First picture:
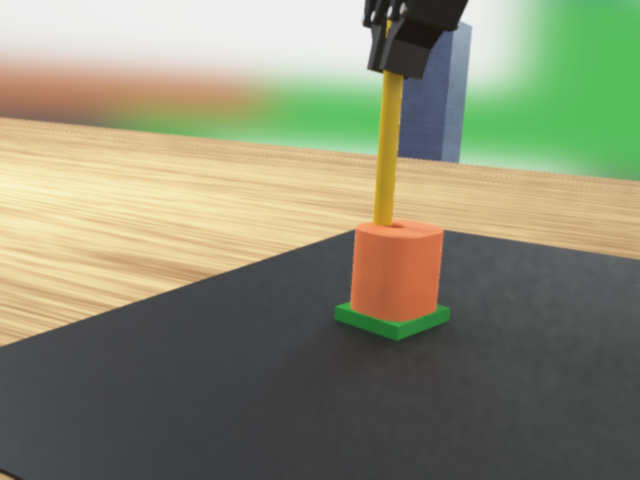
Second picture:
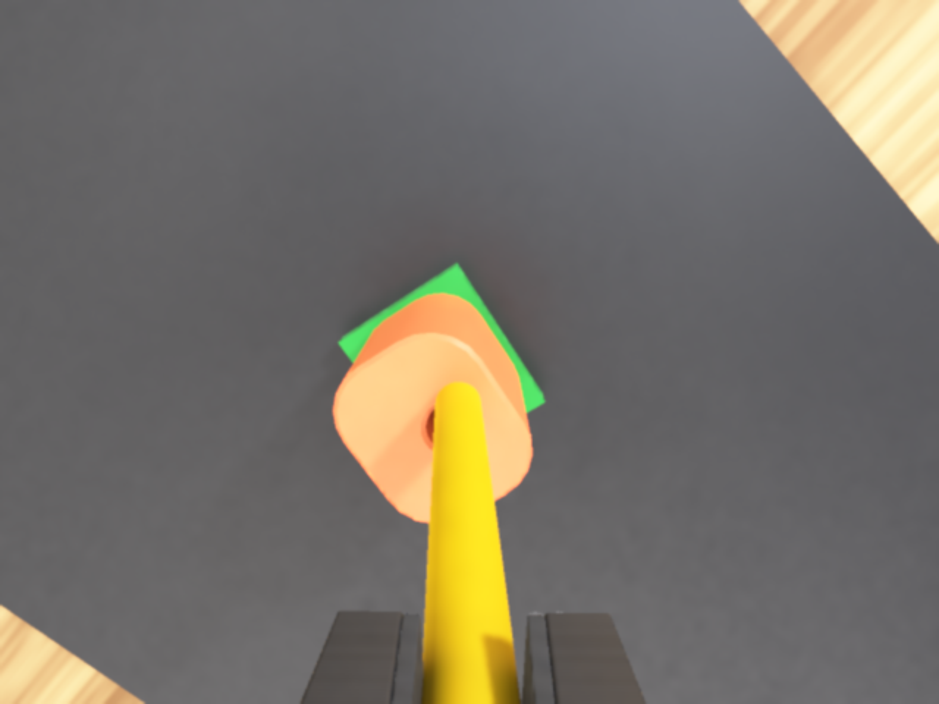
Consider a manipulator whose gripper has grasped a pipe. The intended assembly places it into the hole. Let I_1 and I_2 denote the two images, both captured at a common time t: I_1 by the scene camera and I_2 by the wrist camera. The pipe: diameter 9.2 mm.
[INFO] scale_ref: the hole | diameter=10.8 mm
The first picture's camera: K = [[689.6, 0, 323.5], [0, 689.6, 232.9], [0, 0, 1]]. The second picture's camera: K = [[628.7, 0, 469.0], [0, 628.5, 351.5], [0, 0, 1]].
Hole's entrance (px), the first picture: (394, 225)
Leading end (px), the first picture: (382, 224)
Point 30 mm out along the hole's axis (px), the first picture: (399, 162)
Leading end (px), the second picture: (458, 403)
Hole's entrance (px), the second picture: (451, 429)
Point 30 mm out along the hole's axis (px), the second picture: (444, 505)
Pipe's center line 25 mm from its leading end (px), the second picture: (460, 460)
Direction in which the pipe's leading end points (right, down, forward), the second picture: [-0.03, -0.30, 0.95]
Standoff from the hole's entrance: 0.4 mm
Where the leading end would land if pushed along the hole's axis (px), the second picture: (458, 402)
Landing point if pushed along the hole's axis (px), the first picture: (382, 224)
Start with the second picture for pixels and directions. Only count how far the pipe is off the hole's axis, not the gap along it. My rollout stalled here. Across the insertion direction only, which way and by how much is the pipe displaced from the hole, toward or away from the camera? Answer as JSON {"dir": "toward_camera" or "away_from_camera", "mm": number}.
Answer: {"dir": "toward_camera", "mm": 6.0}
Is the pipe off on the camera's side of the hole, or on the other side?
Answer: the camera's side
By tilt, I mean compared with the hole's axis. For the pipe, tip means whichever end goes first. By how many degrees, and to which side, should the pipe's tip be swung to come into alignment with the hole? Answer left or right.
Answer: 2 degrees, right
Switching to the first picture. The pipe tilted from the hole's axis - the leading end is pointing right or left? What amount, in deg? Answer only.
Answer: 0 deg
